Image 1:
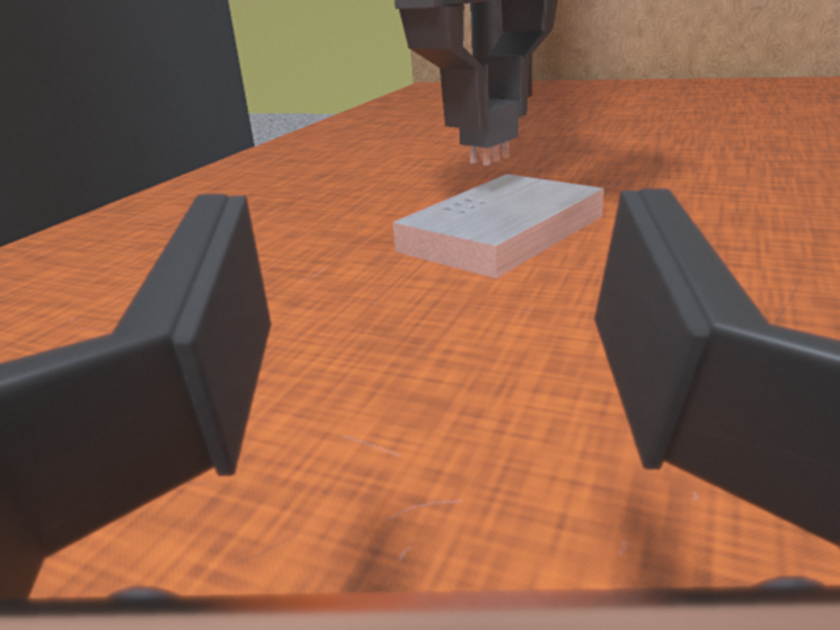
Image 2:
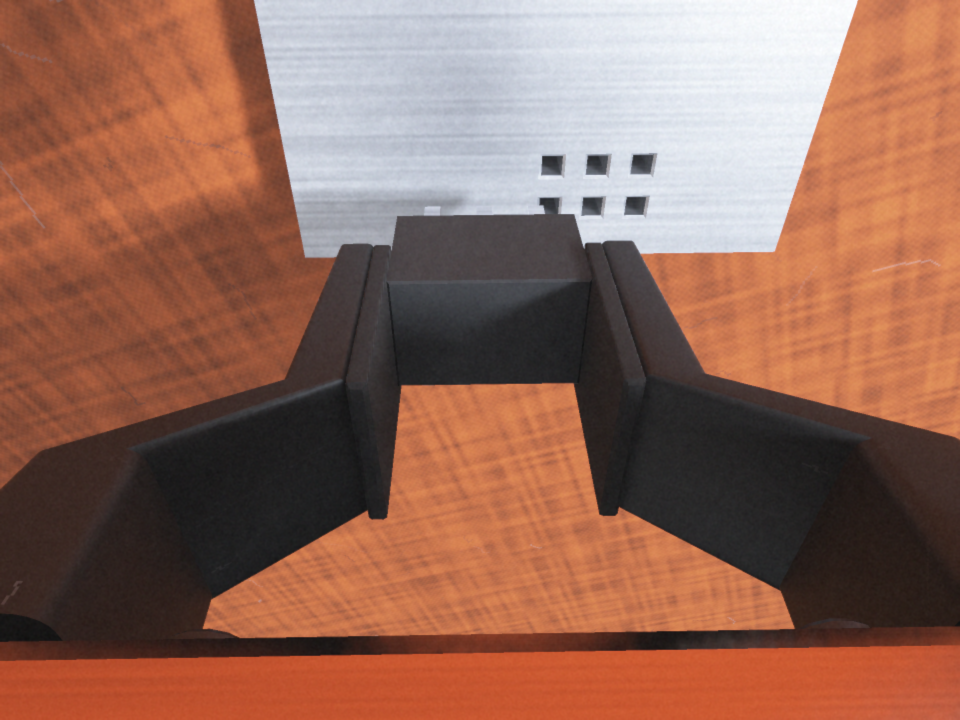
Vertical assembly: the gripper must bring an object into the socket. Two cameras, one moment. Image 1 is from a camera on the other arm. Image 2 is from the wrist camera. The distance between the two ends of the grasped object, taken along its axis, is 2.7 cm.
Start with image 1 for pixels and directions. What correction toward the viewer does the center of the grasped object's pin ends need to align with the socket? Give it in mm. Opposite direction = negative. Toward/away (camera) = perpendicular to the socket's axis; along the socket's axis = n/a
16
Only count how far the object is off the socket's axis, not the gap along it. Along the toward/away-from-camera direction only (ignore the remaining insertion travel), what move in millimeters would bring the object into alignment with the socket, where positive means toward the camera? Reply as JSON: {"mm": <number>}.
{"mm": 16}
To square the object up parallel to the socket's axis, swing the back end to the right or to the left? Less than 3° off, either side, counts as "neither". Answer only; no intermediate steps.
neither
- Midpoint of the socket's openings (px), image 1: (465, 205)
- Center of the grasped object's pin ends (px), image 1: (489, 159)
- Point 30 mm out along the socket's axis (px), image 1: (462, 142)
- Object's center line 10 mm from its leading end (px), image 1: (489, 139)
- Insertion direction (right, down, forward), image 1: [0.07, 0.89, 0.45]
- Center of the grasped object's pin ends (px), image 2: (483, 235)
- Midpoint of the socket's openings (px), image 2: (594, 187)
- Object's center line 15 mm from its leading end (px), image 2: (486, 287)
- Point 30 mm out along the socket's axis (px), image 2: (626, 277)
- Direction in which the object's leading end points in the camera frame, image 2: [-0.01, -0.64, 0.77]
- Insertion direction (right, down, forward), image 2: [-0.01, -0.64, 0.77]
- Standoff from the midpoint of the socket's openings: 17 mm
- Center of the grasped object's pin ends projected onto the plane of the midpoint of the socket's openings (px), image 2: (481, 188)
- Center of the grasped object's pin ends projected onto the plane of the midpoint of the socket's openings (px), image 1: (490, 194)
